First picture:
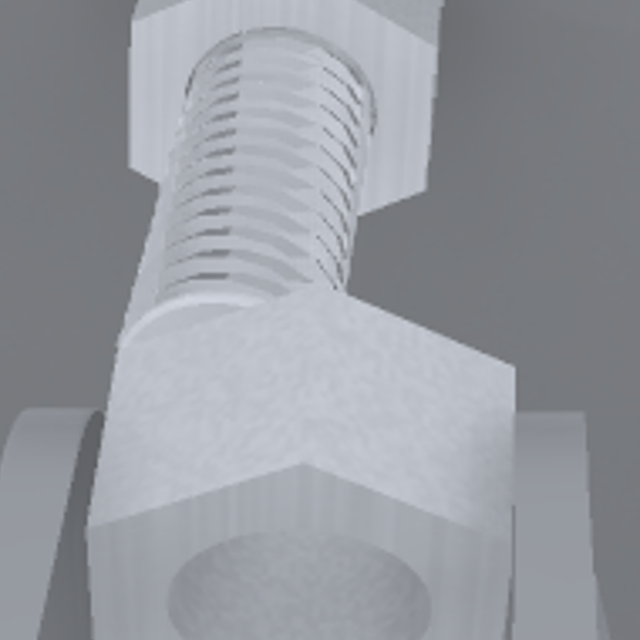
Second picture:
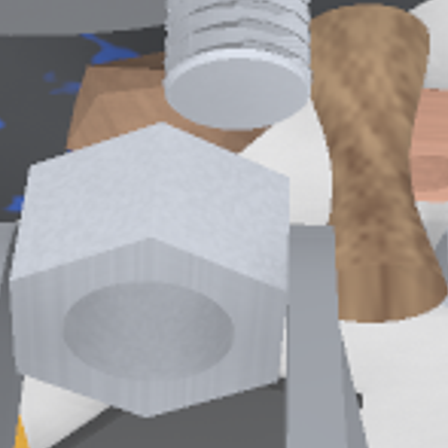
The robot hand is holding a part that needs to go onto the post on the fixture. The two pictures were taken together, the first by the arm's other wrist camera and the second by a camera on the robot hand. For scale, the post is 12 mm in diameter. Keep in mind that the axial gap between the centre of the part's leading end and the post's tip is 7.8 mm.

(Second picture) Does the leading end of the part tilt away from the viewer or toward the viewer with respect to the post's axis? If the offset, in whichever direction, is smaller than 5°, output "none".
Away
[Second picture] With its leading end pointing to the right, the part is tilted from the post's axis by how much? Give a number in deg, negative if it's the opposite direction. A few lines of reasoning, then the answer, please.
Leading end at x=159, y=215
10 mm back along its center line: x=148, y=330
If it were straight, that would be at x=154, y=343
The difference has a component of 5.3 px to the left
At about 14.0 px/mm, that's 5.3 / 14.0 = 0.4 mm
Its tail end leans asin(0.4 / 10) = 2° that way, so its leading end points to the right
So: 2
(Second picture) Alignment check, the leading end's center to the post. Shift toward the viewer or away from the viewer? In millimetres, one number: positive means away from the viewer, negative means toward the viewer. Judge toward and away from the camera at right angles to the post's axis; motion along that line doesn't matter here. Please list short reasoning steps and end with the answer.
The second picture: leading end at x=159, y=215, post at x=238, y=95
The first picture: leading end at x=316, y=424, post at x=220, y=383
Let g be the gap along the axis, d the offset away from the second picture's camera, and s the offset to the right in the second picture
s ≈ -5.9 mm
In the second picture it looks 9.0 mm out along the axis: 0.86 g + 0.51 d + 0.01 s = 9.0
In the first picture it looks 1.1 mm out along the axis: 0.67 g - 0.73 d + 0.12 s = 1.1
Solving: g = 7.8 mm, d = 4.7 mm
So: -4.7
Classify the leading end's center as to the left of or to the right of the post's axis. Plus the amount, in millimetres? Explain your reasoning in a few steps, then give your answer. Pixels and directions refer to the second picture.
Leading end at x=159, y=215, post at x=238, y=95
Gap along the axis ≈ 7.8 mm
Pushed straight on, it lands at x=162, y=124
Its miss has a component of 74.7 px to the left
Scale that way ≈ 12.65 px/mm
Offset = 74.7 / 12.65 = 5.9 mm
So: Left, 5.9 mm
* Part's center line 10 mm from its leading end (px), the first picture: x=300, y=604
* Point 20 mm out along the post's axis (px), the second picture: x=238, y=348
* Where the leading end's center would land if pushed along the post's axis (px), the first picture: x=332, y=322
